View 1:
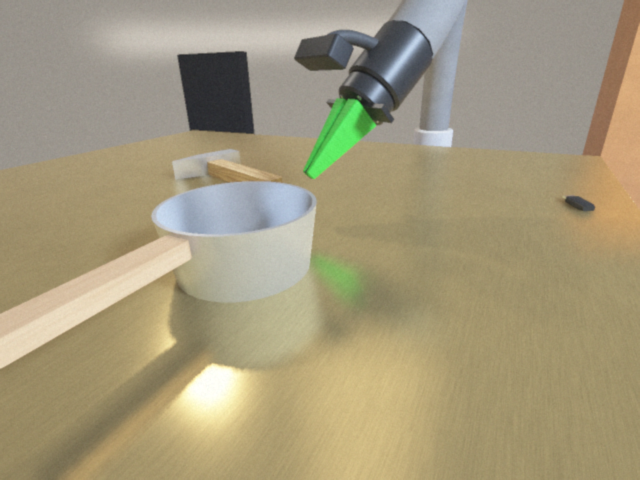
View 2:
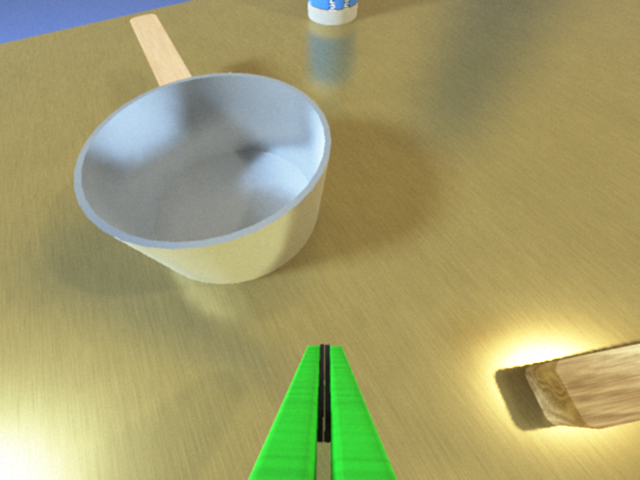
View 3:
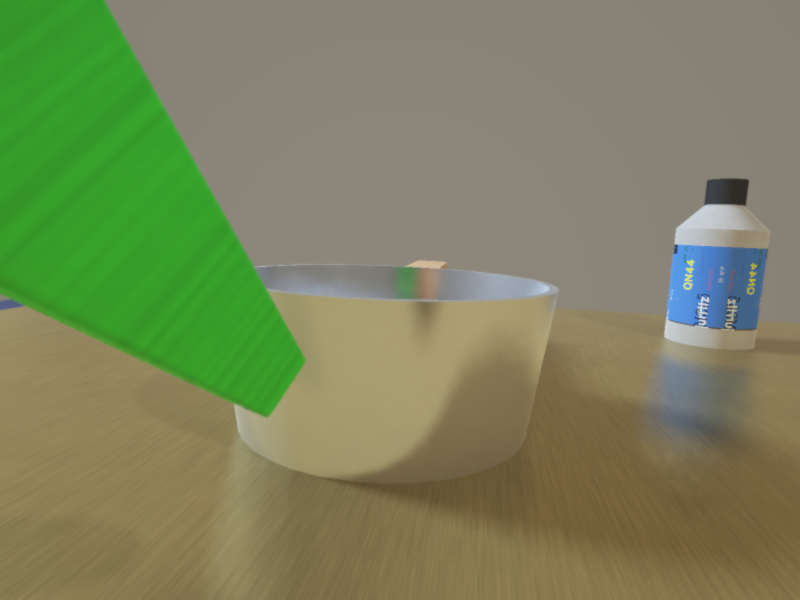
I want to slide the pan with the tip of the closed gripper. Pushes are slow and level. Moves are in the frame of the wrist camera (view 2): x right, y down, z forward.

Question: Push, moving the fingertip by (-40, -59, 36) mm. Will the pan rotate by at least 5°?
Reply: No

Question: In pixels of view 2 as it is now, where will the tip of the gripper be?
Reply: (243, 209)

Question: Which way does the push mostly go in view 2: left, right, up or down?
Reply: up

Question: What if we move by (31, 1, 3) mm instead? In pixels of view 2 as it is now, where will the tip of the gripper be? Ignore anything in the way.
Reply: (404, 355)

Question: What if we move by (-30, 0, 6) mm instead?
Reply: (249, 351)
